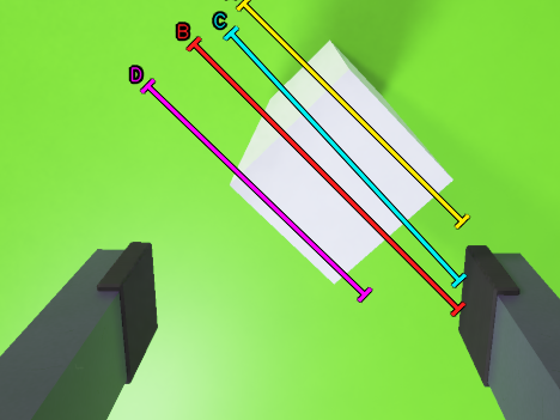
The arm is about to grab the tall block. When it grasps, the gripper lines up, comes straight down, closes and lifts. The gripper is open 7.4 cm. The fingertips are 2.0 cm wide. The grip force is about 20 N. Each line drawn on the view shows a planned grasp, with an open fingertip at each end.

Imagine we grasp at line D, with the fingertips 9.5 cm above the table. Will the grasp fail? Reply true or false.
false
